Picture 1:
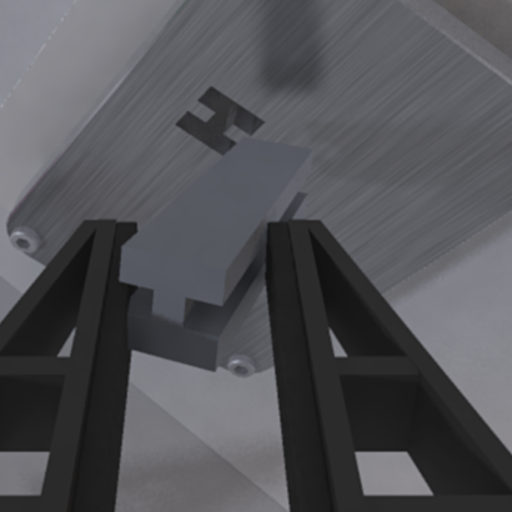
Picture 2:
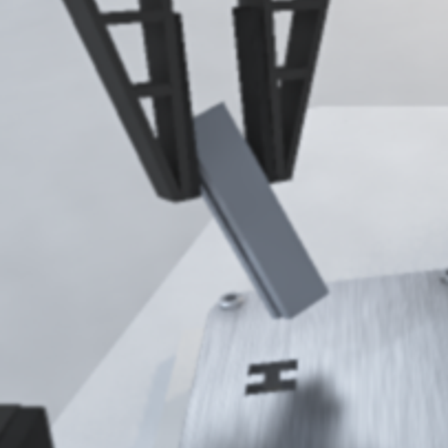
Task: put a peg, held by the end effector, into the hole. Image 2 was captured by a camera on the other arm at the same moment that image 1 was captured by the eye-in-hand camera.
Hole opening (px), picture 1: (219, 123)
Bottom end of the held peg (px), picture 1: (274, 176)
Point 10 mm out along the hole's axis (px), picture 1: (208, 163)
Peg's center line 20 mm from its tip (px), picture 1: (239, 219)
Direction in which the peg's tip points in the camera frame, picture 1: [0.31, -0.16, 0.94]
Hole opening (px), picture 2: (271, 376)
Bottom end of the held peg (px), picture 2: (300, 306)
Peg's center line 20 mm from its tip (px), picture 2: (256, 226)
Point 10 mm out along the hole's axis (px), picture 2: (264, 339)
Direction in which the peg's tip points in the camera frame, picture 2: [0.45, 0.87, 0.21]
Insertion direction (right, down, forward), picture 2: [0.08, 0.87, 0.49]
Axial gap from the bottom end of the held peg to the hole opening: 12.6 mm
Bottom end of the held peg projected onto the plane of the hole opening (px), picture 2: (309, 353)
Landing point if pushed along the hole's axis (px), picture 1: (283, 124)

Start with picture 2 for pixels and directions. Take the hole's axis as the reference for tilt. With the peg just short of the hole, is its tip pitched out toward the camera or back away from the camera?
Out toward the camera

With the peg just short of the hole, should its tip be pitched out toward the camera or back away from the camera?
Back away from the camera

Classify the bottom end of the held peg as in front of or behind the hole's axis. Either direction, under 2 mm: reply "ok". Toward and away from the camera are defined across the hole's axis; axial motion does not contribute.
Behind

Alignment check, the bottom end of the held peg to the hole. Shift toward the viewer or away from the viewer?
Toward

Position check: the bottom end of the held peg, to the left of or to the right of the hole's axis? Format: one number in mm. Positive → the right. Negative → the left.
9.0

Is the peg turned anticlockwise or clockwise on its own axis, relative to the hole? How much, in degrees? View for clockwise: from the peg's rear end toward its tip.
Anticlockwise, 35 degrees

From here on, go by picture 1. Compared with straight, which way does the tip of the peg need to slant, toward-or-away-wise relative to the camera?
Toward the camera

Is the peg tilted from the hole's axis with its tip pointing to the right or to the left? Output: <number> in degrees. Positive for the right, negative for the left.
11

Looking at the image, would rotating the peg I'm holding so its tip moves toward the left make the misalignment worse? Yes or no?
No

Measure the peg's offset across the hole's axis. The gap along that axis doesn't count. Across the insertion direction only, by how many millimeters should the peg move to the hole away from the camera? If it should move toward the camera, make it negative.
+2.8 mm

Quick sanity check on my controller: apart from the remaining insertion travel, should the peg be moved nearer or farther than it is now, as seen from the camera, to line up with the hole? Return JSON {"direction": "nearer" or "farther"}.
{"direction": "farther"}
